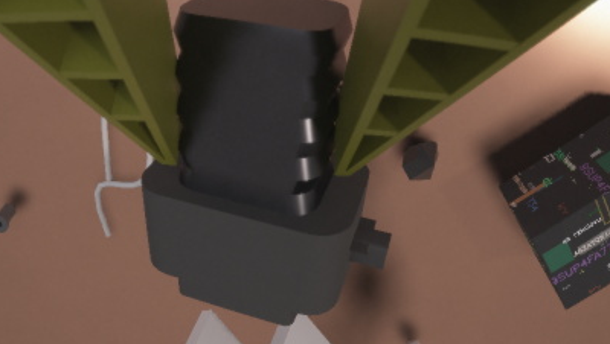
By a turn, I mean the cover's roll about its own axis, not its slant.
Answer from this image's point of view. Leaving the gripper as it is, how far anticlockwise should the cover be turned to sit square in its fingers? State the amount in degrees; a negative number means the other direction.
+17
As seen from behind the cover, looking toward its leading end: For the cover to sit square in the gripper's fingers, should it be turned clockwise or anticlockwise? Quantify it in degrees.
17 degrees anticlockwise
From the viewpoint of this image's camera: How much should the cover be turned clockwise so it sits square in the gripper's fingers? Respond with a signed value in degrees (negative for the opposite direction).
-17
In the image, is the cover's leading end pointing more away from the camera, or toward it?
Away
